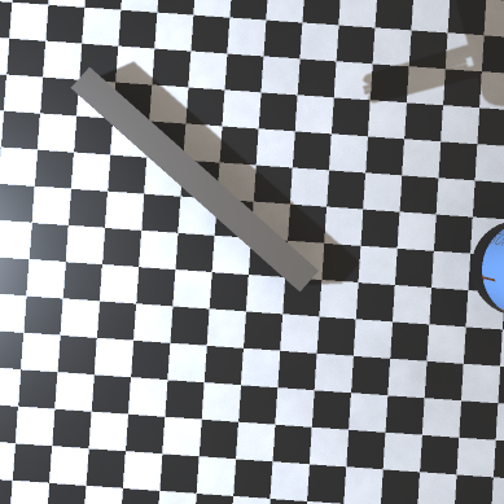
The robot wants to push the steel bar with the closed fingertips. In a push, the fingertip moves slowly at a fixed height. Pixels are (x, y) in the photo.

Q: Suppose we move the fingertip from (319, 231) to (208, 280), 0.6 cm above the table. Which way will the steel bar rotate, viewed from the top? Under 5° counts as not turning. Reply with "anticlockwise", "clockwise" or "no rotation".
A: clockwise

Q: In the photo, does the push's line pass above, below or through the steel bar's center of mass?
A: Below it

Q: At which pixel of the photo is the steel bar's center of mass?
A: (194, 180)

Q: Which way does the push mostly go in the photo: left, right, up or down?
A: left
